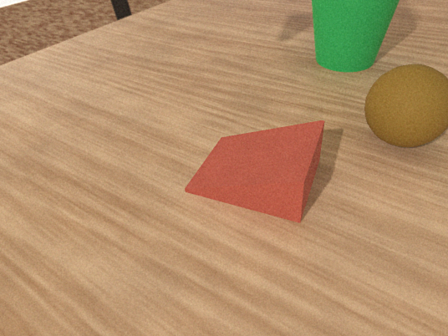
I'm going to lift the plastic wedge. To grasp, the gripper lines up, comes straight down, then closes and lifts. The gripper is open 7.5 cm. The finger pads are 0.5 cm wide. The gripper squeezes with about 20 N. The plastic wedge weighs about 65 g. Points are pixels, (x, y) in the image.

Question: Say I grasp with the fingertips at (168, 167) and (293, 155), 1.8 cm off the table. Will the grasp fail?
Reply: Yes
